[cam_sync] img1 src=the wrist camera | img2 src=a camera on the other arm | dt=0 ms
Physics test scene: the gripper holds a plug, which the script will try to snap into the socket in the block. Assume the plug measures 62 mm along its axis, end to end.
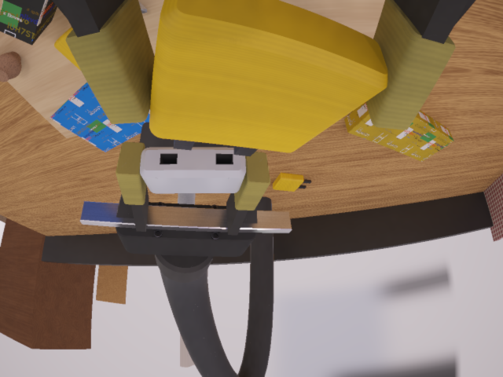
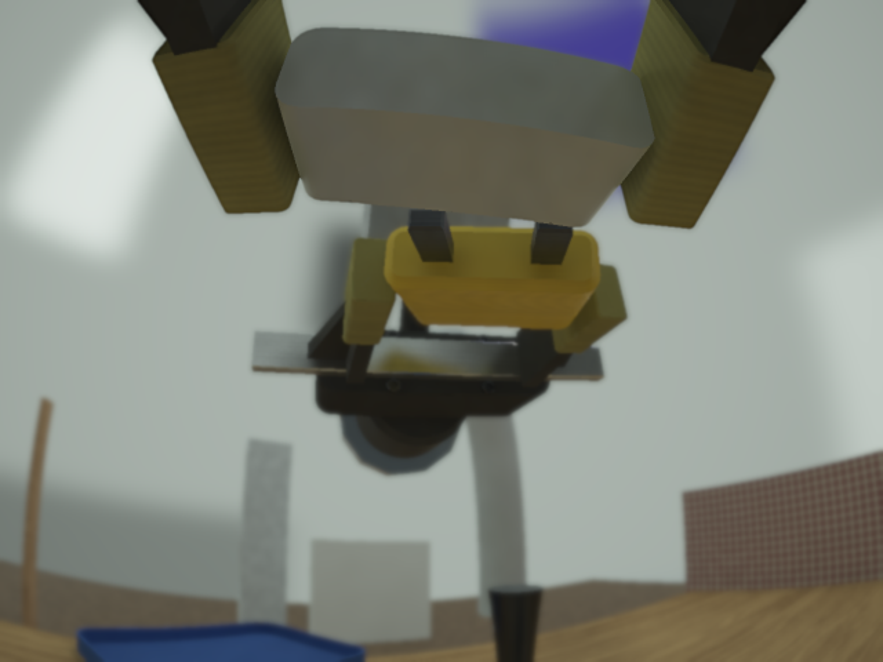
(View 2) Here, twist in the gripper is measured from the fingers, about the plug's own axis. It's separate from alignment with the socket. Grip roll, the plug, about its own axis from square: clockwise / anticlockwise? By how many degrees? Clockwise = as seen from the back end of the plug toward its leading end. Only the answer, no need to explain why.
3° anticlockwise

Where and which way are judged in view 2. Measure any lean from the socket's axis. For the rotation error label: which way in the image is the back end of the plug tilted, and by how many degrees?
Right, 10°

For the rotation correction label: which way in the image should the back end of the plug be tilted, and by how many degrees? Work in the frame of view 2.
Left, 10°

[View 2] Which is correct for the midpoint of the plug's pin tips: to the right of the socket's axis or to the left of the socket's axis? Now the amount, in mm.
5.9 mm right

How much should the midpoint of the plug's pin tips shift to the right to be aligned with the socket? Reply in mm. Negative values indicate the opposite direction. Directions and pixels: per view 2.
-5.9

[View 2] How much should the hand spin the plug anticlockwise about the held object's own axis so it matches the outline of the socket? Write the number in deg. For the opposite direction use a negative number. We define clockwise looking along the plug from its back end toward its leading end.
+1

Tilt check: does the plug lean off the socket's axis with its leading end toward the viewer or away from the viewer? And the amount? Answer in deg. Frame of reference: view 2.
8° toward

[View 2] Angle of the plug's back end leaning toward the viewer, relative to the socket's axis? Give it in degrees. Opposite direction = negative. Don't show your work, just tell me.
-8
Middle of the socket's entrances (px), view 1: x=196, y=158
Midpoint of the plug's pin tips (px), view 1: x=212, y=147
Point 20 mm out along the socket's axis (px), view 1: x=195, y=133
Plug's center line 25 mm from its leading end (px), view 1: x=233, y=115
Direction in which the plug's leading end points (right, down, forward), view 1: [-0.36, 0.22, 0.91]
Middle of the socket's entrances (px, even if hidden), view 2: x=461, y=184
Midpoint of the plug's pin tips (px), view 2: x=490, y=218
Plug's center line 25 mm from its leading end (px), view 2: x=492, y=265
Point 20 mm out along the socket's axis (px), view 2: x=447, y=241
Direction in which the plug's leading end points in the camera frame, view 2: [-0.12, -0.18, -0.98]
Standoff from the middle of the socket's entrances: 9.9 mm
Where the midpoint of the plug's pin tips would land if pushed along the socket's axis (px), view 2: x=502, y=188
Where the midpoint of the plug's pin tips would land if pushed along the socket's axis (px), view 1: x=212, y=159

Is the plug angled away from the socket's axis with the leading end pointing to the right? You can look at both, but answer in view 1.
No

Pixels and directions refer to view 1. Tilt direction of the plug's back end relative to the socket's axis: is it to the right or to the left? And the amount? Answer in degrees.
12° right
